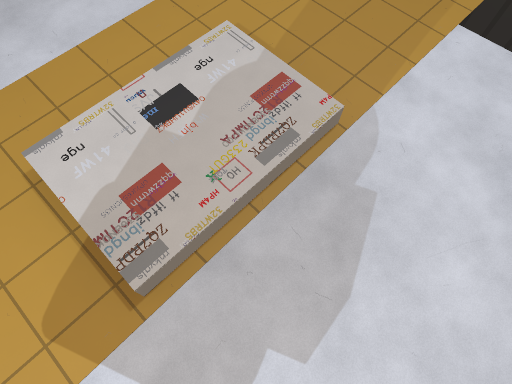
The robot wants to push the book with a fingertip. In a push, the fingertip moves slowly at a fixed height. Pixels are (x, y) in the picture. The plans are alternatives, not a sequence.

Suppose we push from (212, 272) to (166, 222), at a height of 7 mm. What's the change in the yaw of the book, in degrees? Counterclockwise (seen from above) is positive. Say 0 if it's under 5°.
-16

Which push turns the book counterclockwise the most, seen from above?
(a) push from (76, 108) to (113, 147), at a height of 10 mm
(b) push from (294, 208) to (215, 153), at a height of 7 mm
(a)

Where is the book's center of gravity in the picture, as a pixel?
(192, 136)

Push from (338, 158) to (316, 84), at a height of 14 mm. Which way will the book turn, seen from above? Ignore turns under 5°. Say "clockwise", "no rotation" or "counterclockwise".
counterclockwise

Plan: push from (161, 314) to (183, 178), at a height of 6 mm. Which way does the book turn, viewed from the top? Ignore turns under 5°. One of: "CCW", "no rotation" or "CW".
CW
